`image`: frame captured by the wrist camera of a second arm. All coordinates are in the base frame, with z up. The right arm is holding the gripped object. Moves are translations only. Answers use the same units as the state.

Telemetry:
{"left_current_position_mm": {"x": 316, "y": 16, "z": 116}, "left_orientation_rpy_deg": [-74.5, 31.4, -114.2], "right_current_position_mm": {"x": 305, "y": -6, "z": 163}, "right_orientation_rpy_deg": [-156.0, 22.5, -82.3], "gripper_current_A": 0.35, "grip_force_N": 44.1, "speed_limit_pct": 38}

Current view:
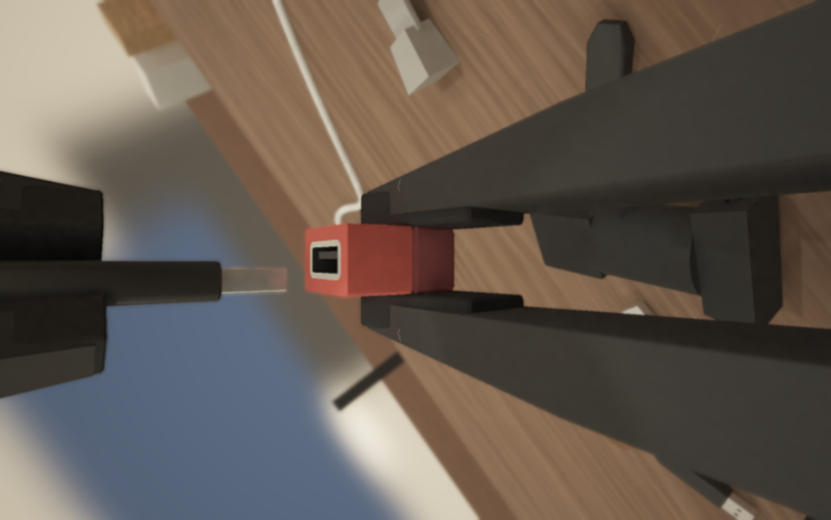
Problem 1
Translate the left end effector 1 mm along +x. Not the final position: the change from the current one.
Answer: {"x": 1, "y": 0, "z": 0}
